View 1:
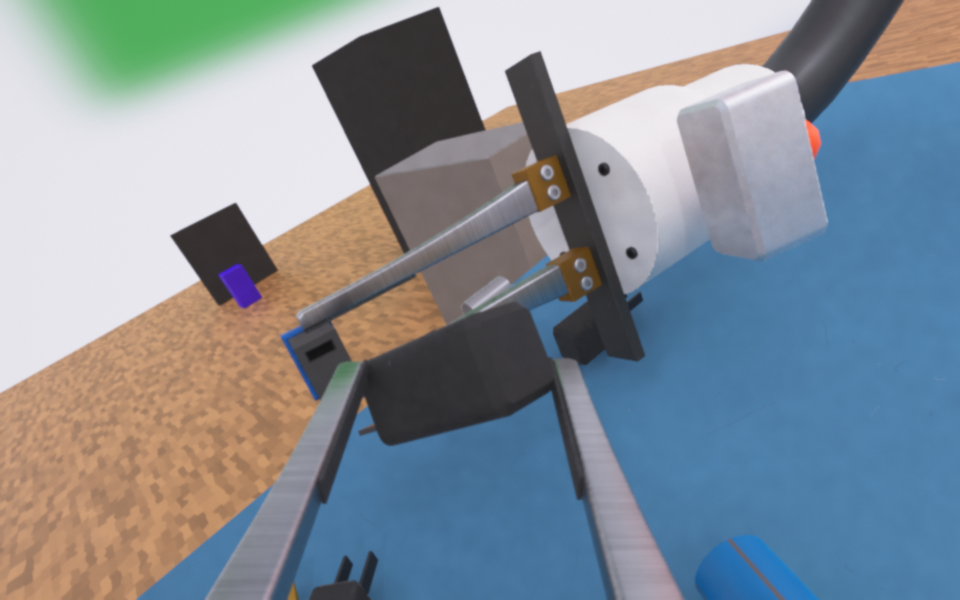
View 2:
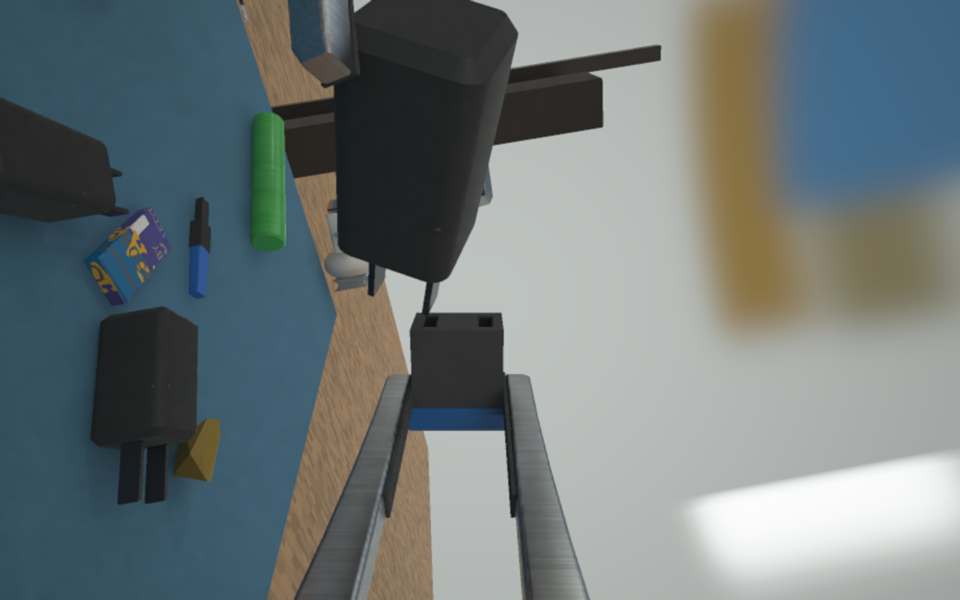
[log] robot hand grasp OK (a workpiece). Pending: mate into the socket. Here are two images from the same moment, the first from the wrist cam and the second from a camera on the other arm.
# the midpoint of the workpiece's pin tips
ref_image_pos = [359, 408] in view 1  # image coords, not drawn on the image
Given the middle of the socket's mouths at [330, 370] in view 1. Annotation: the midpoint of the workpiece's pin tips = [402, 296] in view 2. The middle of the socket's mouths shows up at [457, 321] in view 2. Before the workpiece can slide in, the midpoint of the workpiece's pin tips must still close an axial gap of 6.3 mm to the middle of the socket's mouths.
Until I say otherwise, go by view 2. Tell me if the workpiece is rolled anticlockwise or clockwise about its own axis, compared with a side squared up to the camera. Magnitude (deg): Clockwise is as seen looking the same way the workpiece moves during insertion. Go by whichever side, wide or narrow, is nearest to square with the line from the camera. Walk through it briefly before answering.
Across its tip, its midline runs from [373, 286] to [432, 307]
Square to the camera, that would run from [370, 293] to [434, 300]
So it's rolled about 17° clockwise
So: 17 degrees clockwise
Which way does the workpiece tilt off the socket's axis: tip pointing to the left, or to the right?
left
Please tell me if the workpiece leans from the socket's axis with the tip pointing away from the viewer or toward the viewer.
away
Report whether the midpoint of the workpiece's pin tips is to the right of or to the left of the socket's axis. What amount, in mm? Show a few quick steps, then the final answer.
Tip at [402, 296], socket at [457, 321]
Gap along the axis ≈ 6.3 mm
Pushed straight in, it lands at [403, 323]
Its miss has a component of 54.0 px to the left
Scale that way ≈ 4.37 px/mm
Offset = 54.0 / 4.37 = 12.4 mm
So: 12.4 mm left
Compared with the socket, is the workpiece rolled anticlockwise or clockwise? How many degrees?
13 degrees clockwise
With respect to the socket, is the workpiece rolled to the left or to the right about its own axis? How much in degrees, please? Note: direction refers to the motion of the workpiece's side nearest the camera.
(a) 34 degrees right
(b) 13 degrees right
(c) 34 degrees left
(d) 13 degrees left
d
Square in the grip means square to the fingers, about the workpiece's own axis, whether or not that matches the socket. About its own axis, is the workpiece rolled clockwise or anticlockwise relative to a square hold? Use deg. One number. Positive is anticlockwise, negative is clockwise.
30
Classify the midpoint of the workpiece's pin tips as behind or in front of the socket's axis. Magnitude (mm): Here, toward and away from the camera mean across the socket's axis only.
0.5 mm in front
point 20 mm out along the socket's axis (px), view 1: [343, 386]
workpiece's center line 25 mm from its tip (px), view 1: [414, 389]
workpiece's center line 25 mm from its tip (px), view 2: [412, 210]
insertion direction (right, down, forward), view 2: [0.00, 0.96, 0.28]
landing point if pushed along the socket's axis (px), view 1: [354, 402]
